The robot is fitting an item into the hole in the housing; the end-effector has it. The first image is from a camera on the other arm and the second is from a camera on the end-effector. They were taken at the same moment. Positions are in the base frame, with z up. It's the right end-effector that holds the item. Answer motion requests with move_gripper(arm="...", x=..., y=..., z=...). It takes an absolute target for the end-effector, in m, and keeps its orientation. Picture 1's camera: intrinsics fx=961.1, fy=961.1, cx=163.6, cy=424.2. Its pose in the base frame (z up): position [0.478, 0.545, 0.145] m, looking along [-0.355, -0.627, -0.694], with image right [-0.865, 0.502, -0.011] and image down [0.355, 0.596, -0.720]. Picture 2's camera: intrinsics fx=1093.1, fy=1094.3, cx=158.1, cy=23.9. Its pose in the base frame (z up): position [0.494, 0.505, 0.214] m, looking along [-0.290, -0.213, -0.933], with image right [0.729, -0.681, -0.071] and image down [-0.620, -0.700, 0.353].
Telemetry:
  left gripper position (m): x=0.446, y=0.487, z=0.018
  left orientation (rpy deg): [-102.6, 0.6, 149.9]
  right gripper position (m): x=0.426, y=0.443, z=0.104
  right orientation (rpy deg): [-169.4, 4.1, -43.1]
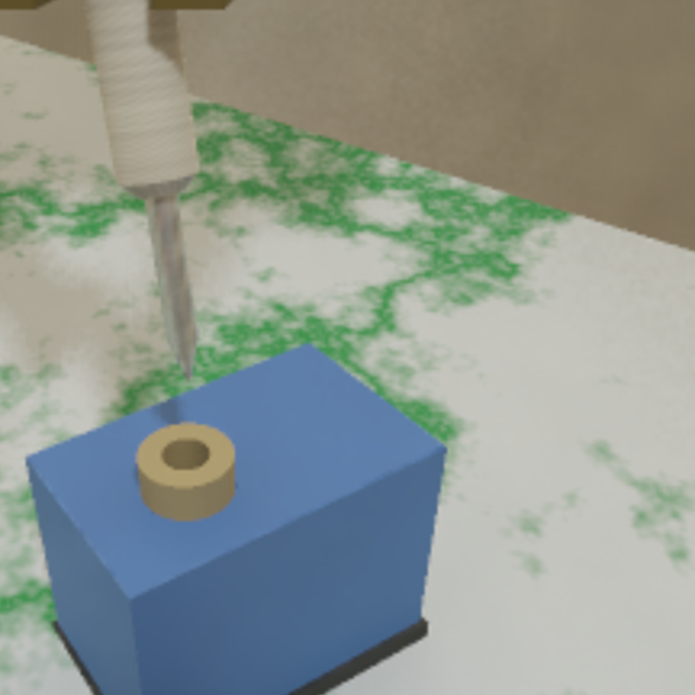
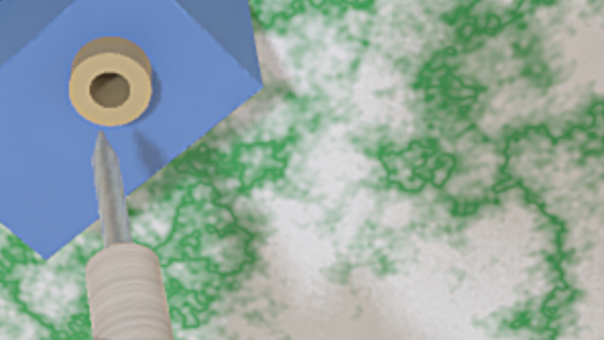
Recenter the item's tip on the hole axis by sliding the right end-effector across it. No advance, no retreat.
move_gripper(arm="right", x=0.427, y=0.443, z=0.104)

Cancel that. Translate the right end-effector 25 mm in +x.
move_gripper(arm="right", x=0.451, y=0.443, z=0.104)

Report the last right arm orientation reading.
[-169.4, 4.1, -43.1]
